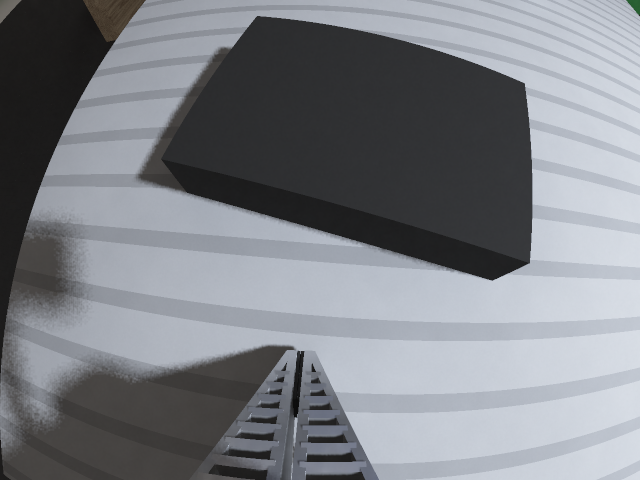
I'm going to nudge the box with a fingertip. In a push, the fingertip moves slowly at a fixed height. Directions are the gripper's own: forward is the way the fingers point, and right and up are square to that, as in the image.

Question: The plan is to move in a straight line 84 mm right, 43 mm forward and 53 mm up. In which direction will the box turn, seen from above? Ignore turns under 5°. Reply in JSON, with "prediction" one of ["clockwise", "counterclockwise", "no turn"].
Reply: {"prediction": "counterclockwise"}

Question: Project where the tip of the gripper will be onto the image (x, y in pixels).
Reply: (475, 209)

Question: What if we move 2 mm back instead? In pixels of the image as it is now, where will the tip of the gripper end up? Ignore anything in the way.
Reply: (301, 363)

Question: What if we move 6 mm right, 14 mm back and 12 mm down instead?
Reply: (315, 405)
